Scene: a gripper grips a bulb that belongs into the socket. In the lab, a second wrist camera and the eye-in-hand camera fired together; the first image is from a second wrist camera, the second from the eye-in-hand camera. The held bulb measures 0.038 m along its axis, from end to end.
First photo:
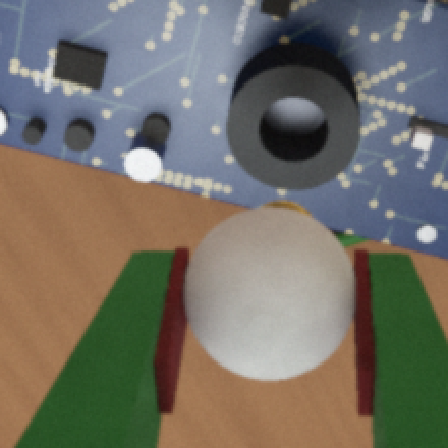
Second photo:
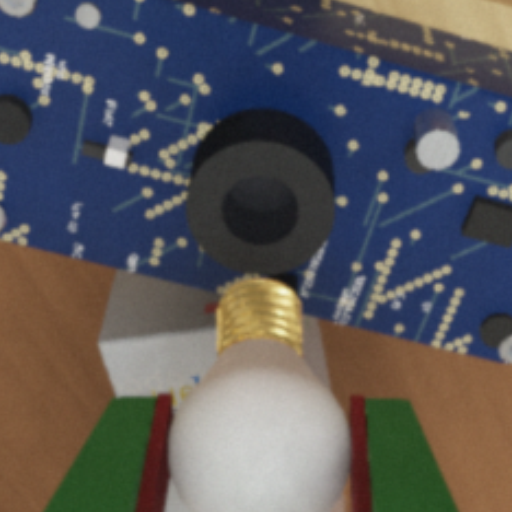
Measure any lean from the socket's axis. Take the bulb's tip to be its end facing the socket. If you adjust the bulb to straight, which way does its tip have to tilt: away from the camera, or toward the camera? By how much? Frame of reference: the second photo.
Away from the camera, 11 degrees
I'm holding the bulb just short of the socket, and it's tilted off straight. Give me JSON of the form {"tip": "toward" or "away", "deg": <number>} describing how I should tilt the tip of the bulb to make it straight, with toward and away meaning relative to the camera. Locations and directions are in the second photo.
{"tip": "away", "deg": 11}
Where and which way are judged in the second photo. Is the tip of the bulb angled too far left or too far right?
Too far left
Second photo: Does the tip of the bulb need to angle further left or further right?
Further right
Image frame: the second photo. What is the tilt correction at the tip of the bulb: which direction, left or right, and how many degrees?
Right, 3°
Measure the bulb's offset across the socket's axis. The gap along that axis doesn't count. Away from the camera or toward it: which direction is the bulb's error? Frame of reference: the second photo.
Toward the camera.
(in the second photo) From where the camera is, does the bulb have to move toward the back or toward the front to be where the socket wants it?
back
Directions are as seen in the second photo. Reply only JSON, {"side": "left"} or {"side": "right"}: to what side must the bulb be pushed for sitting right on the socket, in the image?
{"side": "left"}
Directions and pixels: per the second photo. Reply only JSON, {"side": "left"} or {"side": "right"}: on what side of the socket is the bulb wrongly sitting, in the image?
{"side": "right"}
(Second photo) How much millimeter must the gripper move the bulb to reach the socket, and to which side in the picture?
1 mm to the left
